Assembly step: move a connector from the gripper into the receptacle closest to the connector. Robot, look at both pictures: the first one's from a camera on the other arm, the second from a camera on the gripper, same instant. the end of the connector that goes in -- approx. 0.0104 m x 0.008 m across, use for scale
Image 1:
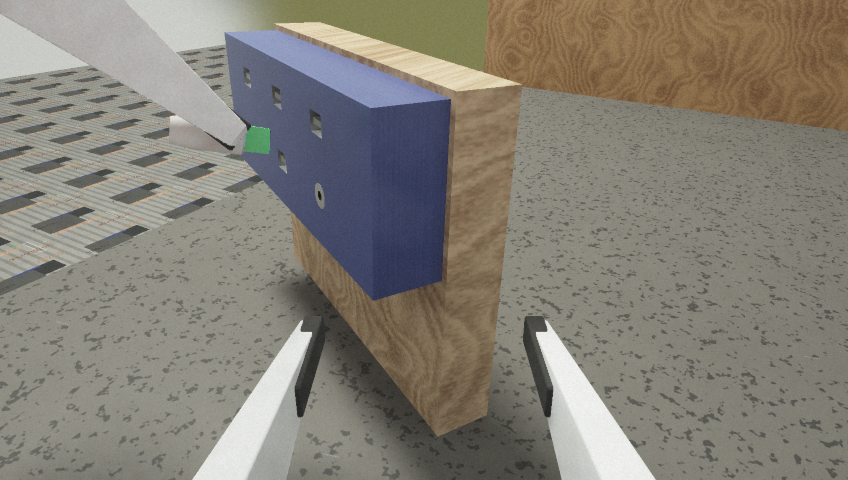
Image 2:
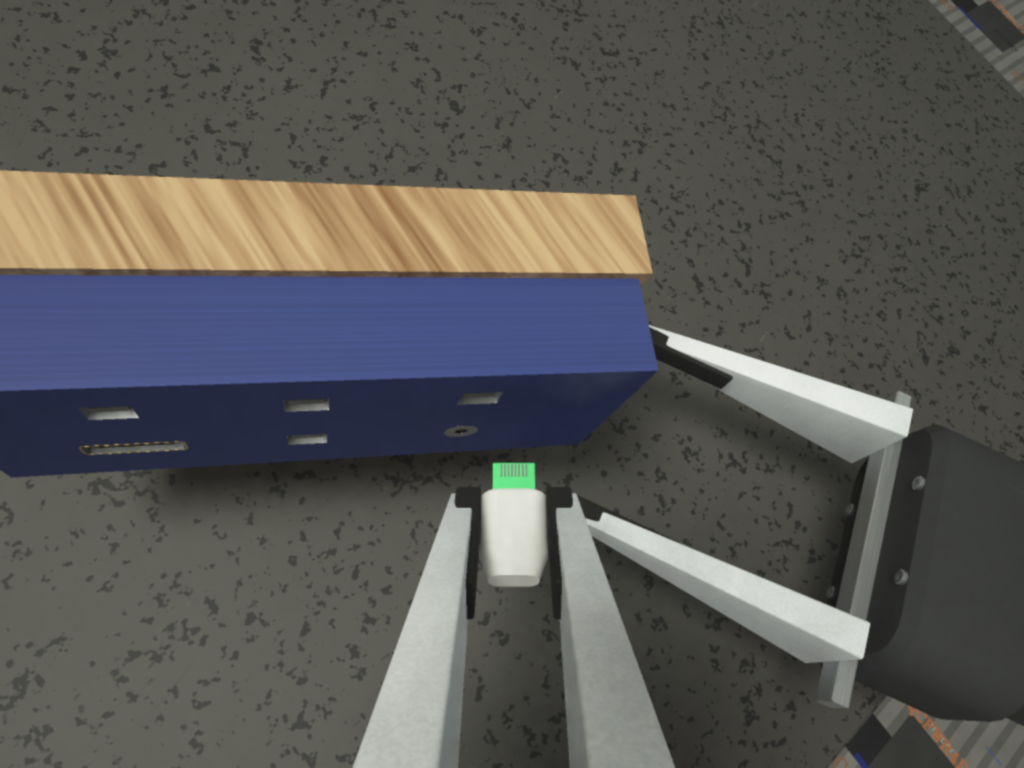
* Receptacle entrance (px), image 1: (315, 123)
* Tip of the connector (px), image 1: (267, 140)
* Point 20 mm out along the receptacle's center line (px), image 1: (258, 130)
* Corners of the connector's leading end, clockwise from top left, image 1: (266, 128), (271, 129), (269, 154), (264, 152)
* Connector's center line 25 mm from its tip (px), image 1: (184, 130)
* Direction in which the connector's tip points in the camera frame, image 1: [0.91, 0.05, 0.41]
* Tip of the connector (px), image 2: (513, 470)
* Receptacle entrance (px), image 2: (479, 398)
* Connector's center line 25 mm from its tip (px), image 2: (513, 563)
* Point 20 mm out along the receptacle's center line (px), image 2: (489, 472)
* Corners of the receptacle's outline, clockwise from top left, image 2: (462, 393), (503, 391), (496, 402), (457, 404)
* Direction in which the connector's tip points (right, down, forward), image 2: [0.00, -0.82, 0.57]
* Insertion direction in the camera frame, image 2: [-0.13, -0.93, 0.34]
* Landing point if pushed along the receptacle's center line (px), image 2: (504, 399)
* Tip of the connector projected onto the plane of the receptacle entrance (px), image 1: (323, 133)
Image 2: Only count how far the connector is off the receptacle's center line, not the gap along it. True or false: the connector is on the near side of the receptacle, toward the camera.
False
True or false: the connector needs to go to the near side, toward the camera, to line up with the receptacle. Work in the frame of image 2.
True
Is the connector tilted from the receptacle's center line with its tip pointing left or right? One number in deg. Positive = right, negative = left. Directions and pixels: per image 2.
7
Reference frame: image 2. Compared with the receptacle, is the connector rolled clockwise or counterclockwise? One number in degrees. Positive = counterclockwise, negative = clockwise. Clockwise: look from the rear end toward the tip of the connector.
13
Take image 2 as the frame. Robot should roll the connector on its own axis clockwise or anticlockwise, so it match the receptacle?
clockwise
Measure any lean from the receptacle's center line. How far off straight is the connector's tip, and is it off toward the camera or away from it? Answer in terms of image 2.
14°, away from the camera
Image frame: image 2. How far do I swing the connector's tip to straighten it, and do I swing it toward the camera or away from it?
14°, toward the camera
